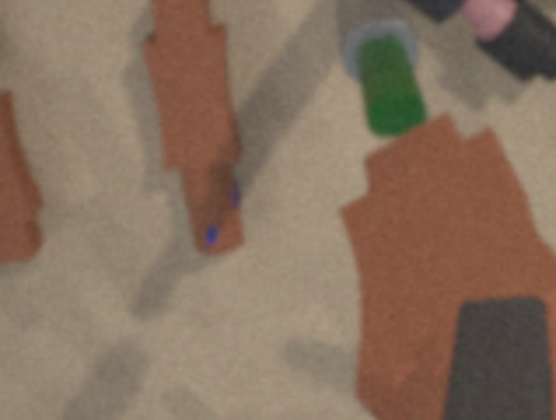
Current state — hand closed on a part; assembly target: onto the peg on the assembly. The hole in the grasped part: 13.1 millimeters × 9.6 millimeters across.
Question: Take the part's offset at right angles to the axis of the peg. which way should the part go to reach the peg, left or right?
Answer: left
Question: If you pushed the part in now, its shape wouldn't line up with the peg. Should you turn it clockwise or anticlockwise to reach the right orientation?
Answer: Turn it clockwise.
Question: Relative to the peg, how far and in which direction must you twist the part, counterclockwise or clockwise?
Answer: Twist it 20° clockwise.
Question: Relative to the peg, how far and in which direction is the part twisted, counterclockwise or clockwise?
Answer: It's twisted 20° counterclockwise.
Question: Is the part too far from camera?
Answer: Yes
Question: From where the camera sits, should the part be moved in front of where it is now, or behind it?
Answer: in front
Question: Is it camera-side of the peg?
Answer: No.
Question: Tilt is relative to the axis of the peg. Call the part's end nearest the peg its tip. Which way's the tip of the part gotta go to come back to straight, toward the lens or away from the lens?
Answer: Toward
